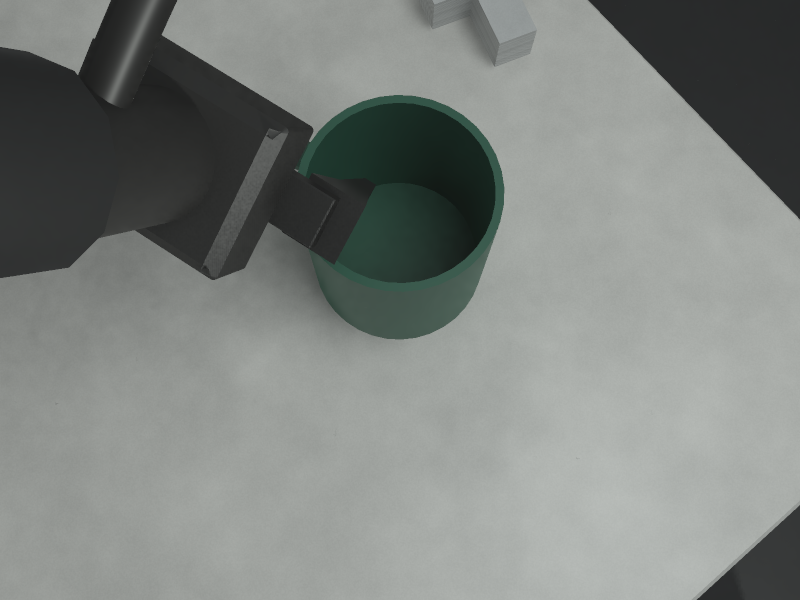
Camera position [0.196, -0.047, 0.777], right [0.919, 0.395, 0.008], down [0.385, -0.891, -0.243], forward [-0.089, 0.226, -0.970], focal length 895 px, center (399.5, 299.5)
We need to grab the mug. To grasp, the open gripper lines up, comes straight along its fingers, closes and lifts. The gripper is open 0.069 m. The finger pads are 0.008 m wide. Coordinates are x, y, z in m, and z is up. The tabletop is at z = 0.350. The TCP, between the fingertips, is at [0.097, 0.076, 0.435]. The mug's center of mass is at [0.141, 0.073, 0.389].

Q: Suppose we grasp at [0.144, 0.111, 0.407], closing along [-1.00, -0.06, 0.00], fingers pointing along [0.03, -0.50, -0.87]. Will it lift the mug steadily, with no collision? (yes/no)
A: no
